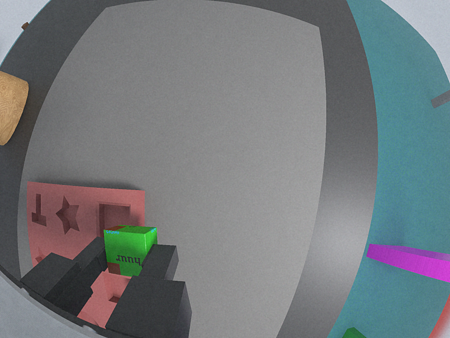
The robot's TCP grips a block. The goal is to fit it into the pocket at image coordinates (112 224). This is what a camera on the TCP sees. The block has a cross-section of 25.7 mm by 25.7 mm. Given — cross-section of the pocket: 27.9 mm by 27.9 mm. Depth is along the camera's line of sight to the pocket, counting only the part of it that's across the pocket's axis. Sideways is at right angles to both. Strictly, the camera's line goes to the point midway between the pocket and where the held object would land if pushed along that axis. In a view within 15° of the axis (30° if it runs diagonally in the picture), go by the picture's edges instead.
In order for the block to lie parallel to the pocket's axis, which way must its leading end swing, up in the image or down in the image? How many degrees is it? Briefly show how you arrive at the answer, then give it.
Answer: Leading end at x=139, y=245
20 mm back along its center line: x=126, y=254
If it were straight, that would be at x=125, y=254
The difference has a component of 0.6 px down in the image
At about 1.85 px/mm, that's 0.6 / 1.85 = 0.3 mm
Its back end leans asin(0.3 / 20) = 1° that way, so its leading end points up in the image
Final answer: 1 degree down
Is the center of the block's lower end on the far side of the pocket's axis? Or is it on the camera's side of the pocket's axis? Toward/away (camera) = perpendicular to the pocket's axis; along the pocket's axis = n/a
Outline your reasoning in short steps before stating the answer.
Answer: Leading end at x=139, y=245, pocket at x=112, y=224
Gap along the axis ≈ 10.3 mm
Pushed straight in, it lands at x=145, y=241
Its miss has a component of 23.3 px towards the camera
Scale that way ≈ 1.15 px/mm
Offset = 23.3 / 1.15 = 20.3 mm
Final answer: Camera's side
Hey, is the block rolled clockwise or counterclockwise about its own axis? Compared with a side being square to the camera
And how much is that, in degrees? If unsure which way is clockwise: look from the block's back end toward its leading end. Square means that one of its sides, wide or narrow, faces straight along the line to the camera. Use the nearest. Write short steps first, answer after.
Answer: Across its leading end, its midline runs from x=137, y=226 to x=141, y=263
Square to the camera, that would run from x=127, y=228 to x=151, y=261
So it's rolled about 35° clockwise
Final answer: 35 degrees clockwise
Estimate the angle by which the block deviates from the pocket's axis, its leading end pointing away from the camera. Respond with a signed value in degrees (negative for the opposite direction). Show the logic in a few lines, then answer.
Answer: Leading end at x=139, y=245
20 mm back along its center line: x=126, y=254
If it were straight, that would be at x=125, y=254
The difference has a component of 1.0 px towards the camera
At about 1.44 px/mm, that's 1.0 / 1.44 = 0.7 mm
Its back end leans asin(0.7 / 20) = 2° that way, so its leading end points away from the camera
Final answer: 2
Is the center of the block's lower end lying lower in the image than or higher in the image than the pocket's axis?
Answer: Lower
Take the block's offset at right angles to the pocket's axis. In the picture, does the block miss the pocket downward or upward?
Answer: It misses downward in the picture.
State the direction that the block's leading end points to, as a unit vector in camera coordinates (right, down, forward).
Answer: [-0.08, 0.14, 0.99]
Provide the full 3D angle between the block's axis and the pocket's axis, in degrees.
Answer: 2
